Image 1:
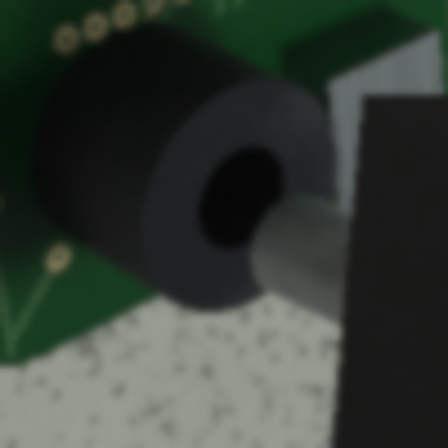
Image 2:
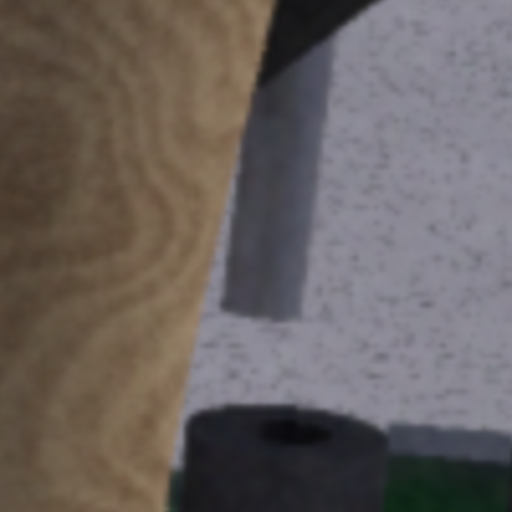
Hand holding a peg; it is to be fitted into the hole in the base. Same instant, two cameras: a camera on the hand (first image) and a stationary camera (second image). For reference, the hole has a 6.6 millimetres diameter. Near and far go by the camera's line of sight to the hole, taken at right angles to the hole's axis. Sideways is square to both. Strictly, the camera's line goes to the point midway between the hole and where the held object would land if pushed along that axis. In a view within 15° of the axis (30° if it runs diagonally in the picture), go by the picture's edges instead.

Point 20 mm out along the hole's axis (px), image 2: (312, 163)
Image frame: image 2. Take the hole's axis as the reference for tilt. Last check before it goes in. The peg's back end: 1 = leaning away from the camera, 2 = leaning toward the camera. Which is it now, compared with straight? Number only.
1
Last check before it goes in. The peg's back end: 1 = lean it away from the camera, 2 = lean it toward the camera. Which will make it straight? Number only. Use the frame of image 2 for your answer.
2
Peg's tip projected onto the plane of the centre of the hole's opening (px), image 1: (203, 193)
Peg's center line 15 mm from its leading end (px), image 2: (286, 108)
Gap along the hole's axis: 8 mm
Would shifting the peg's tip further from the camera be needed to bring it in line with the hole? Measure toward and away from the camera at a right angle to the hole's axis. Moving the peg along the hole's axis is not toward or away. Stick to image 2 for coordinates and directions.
No
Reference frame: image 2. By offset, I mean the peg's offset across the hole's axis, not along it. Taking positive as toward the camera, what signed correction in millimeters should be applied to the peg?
+2 mm
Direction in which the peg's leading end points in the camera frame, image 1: [-0.69, -0.22, 0.69]
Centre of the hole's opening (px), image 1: (242, 197)
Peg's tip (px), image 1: (292, 245)
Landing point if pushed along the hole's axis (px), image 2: (250, 423)
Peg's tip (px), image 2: (260, 312)
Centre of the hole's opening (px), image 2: (287, 432)
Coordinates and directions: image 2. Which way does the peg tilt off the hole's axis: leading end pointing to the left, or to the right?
Left
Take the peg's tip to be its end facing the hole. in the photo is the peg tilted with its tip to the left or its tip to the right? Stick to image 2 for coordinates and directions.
left
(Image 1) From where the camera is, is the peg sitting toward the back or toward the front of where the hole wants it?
front
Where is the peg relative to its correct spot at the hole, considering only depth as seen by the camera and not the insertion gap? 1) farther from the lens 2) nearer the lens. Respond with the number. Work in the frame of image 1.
2
